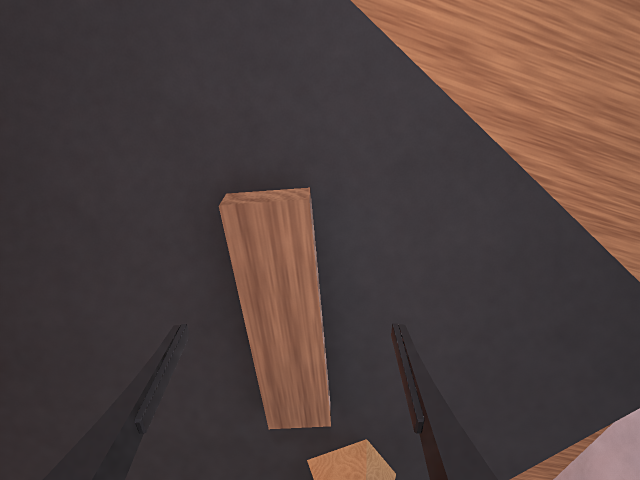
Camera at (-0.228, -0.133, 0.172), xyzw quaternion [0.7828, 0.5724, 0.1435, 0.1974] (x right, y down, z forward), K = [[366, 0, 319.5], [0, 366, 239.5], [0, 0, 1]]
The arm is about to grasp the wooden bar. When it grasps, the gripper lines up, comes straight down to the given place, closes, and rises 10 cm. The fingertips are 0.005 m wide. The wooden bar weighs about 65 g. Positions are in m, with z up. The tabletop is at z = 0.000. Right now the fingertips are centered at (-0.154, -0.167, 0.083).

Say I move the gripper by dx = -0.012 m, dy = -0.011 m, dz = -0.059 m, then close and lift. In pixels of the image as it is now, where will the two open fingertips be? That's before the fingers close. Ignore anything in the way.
(195, 227) and (339, 226)

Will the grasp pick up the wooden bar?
No.

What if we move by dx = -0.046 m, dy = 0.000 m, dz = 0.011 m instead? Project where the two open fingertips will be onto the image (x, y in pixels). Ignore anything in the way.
(83, 221) and (357, 220)

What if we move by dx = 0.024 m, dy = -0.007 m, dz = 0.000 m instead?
(202, 384) and (386, 384)
